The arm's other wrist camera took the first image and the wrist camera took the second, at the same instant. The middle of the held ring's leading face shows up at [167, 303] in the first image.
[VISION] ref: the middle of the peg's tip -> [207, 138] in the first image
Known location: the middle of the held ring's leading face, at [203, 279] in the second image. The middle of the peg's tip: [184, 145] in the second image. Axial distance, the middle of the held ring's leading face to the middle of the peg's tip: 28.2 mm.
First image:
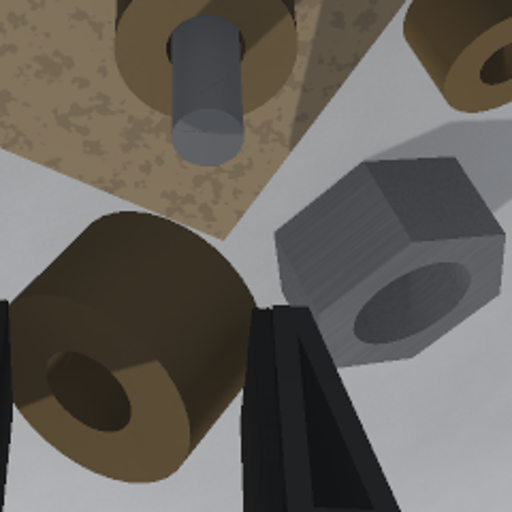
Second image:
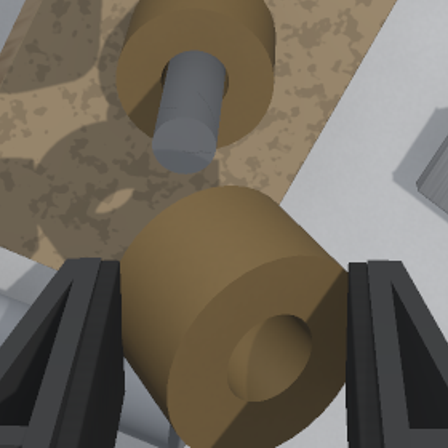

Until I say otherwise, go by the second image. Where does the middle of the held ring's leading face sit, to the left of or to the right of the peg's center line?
Right
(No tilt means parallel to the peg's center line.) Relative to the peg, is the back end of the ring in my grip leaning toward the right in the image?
Yes
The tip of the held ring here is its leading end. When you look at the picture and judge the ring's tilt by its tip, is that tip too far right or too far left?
The tip is too far left.
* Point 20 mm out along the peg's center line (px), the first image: [210, 252]
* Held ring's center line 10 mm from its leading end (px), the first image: [115, 361]
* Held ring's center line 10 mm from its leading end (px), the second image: [246, 330]
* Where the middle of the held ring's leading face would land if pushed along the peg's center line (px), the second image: [218, 147]
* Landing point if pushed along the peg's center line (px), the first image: [168, 135]
